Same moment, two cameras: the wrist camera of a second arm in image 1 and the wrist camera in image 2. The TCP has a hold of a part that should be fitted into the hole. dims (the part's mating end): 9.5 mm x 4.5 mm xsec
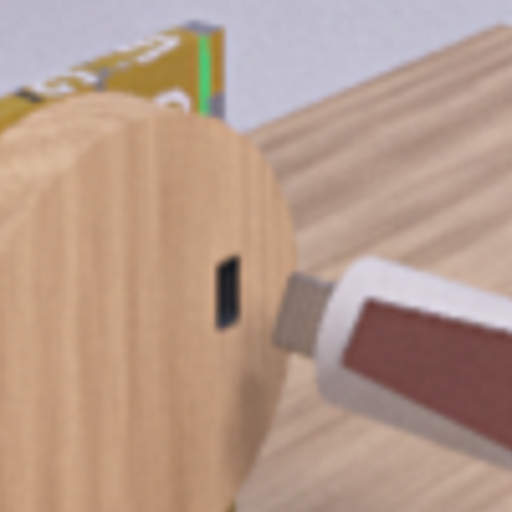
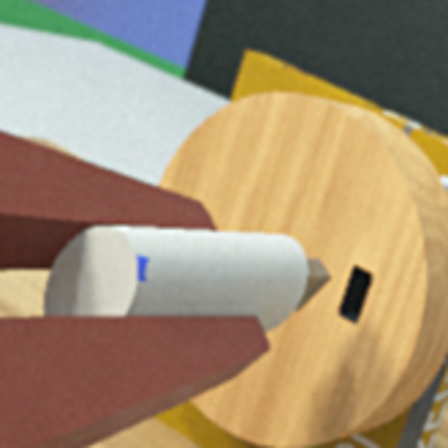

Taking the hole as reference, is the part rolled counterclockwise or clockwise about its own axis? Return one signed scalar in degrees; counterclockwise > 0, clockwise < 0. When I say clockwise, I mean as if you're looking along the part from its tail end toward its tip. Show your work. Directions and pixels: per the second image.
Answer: Across its tip, its midline runs from (302, 274) to (315, 295)
Matched to the hole, that would run from (299, 279) to (318, 290)
So it's rolled about 28° clockwise
=> -28
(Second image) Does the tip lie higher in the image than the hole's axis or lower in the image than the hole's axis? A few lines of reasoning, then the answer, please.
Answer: Tip at (308, 284), hole at (355, 294)
Gap along the axis ≈ 10.8 mm
Pushed straight in, it lands at (351, 282)
Its miss has a component of 12.1 px up in the image
Scale that way ≈ 5.77 px/mm
Offset = 12.1 / 5.77 = 2.1 mm
=> Higher
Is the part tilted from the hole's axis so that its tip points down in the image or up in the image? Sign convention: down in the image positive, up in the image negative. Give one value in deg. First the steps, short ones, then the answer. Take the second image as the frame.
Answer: Tip at (308, 284)
30 mm back along its center line: (148, 287)
If it were straight, that would be at (151, 292)
The difference has a component of 5.3 px up in the image
At about 7.55 px/mm, that's 5.3 / 7.55 = 0.7 mm
Its tail end leans asin(0.7 / 30) = 1° that way, so its tip points down in the image
=> 1
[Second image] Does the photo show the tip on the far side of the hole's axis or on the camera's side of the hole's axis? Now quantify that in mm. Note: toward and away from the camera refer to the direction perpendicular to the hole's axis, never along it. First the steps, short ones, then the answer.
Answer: The second image: tip at (308, 284), hole at (355, 294)
The first image: tip at (289, 309), hole at (227, 293)
Let g be the gap along the axis, d the offset away from the second image's camera, and s the offset downward in the second image
s ≈ -2.1 mm
In the second image it looks 7.2 mm out along the axis: 0.62 g + 0.79 d + 0.01 s = 7.2
In the first image it looks 7.6 mm out along the axis: 0.82 g - 0.3 d + 0.49 s = 7.6
Solving: g = 10.8 mm, d = 0.7 mm
=> Far side, 0.7 mm
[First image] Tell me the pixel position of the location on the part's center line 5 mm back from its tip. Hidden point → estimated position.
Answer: (322, 320)
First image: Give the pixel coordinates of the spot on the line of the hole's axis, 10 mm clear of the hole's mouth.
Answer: (292, 315)
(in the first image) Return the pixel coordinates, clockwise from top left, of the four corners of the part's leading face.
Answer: (289, 272), (309, 277), (288, 346), (268, 342)
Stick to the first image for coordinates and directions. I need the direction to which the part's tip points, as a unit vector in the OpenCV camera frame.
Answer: [-0.62, -0.18, 0.77]
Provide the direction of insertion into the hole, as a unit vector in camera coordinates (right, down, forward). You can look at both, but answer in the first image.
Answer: [-0.64, -0.18, 0.75]
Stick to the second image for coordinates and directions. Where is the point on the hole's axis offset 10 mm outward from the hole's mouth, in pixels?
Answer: (315, 297)
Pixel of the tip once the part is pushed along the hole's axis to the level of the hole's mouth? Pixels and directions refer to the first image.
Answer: (219, 286)
